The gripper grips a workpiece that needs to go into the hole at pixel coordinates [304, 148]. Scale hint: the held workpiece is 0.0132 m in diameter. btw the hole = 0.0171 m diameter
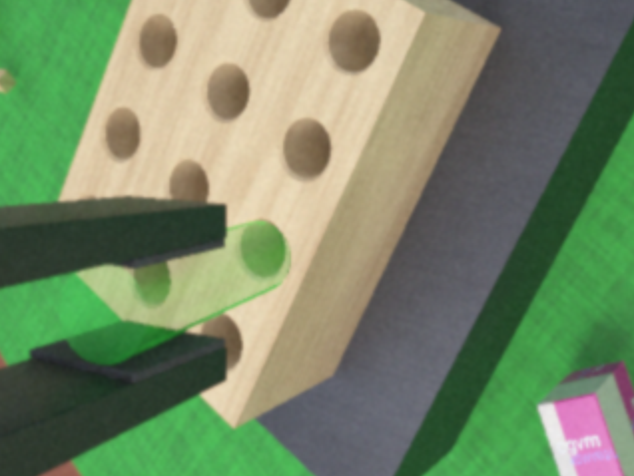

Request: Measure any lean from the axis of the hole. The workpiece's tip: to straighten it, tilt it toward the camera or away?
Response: Toward, by 13.5°.
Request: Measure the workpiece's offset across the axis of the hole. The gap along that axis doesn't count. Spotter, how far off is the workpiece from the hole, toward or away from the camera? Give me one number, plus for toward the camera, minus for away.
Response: +35.2 mm
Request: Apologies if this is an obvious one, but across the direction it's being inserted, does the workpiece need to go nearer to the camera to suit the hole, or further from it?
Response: further
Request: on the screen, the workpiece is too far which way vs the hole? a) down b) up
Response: a
